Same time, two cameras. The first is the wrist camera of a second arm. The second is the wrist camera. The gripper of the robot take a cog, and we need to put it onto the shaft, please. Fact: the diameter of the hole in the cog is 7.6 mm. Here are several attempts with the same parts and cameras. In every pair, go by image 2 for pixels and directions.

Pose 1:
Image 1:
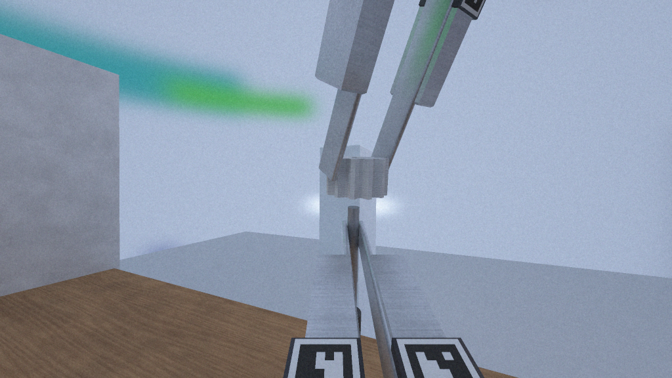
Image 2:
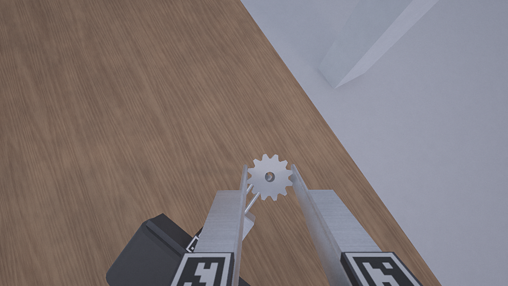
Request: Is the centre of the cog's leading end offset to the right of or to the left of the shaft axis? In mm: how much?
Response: right, 2.9 mm
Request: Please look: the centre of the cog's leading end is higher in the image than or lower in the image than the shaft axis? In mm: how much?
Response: higher, 1.5 mm
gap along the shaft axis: 7.5 mm

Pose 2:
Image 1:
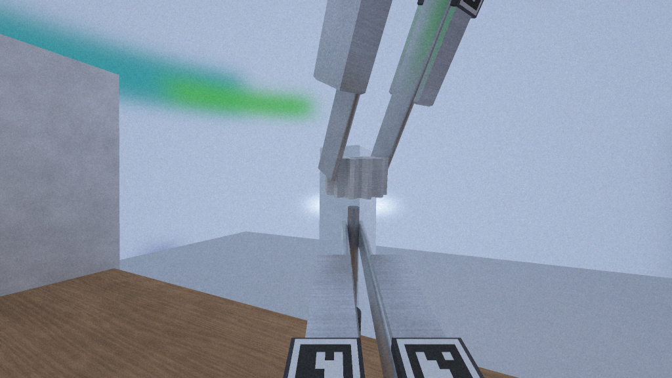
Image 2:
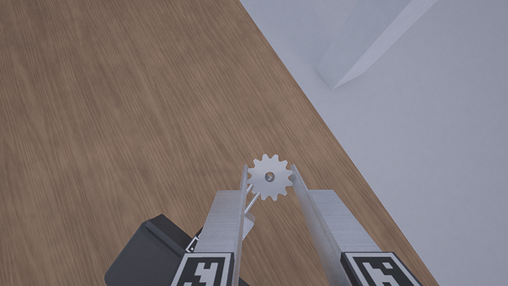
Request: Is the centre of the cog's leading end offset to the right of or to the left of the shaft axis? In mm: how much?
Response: right, 2.8 mm
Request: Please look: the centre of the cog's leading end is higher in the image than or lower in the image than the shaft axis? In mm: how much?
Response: higher, 1.8 mm
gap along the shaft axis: 7.6 mm

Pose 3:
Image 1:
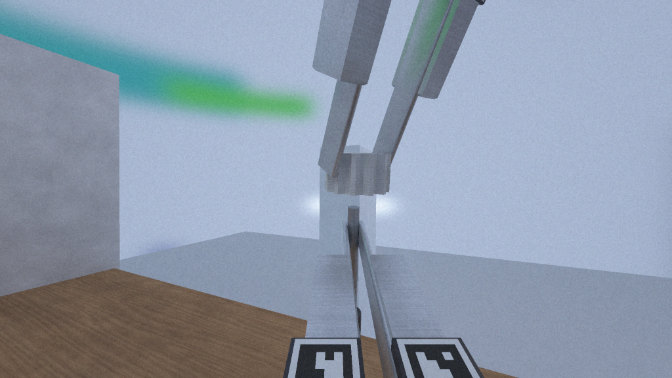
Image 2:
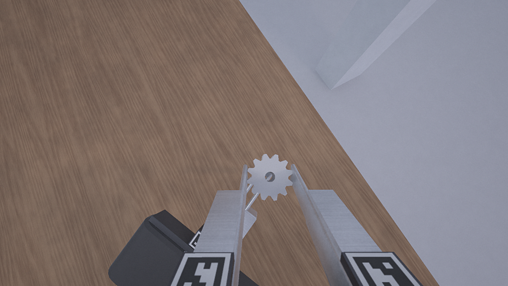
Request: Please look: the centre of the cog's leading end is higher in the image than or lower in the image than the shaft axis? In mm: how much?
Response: lower, 2.4 mm
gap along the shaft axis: 10.2 mm

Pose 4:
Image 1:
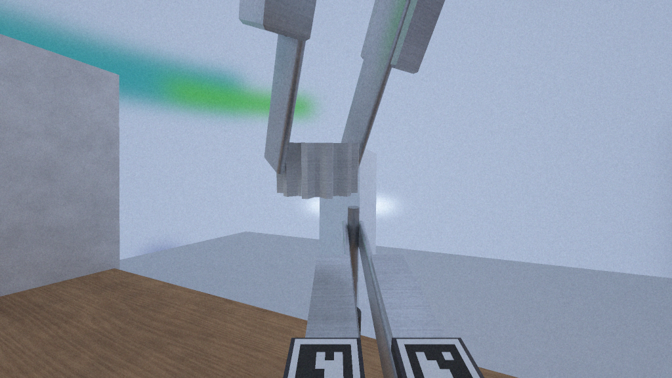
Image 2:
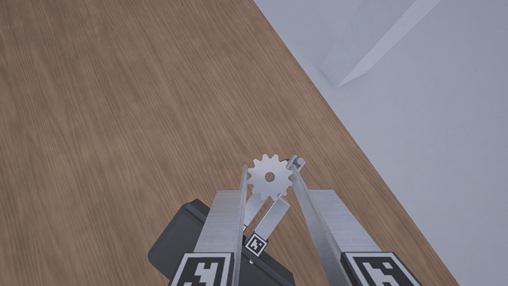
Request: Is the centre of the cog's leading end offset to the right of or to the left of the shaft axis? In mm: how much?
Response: left, 31.9 mm
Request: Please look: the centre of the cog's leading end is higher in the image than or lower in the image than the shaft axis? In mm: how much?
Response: lower, 13.1 mm
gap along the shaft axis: 15.0 mm

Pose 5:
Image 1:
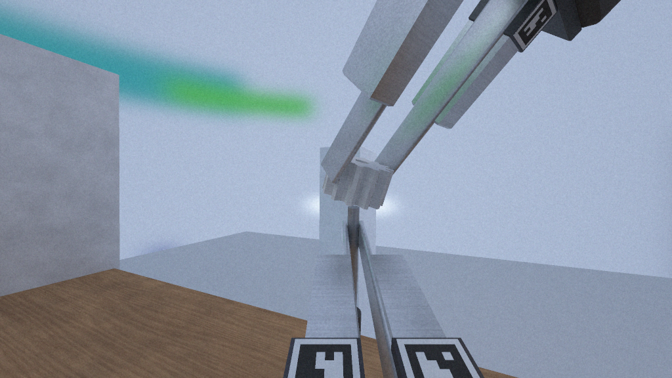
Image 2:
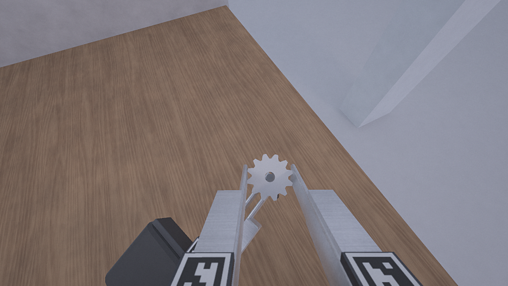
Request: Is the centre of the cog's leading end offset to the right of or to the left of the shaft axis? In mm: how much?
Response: left, 1.2 mm
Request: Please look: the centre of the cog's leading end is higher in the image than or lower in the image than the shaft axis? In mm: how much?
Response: higher, 0.2 mm
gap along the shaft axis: 6.3 mm

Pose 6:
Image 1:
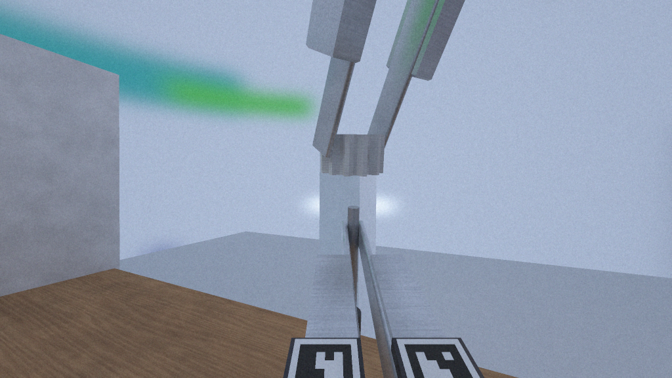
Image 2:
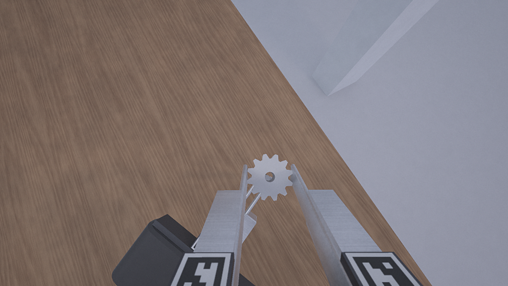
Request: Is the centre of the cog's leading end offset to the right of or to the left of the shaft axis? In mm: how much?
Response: 0.0 mm
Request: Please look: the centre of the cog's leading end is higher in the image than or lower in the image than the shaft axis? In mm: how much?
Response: higher, 2.5 mm
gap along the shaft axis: 20.0 mm
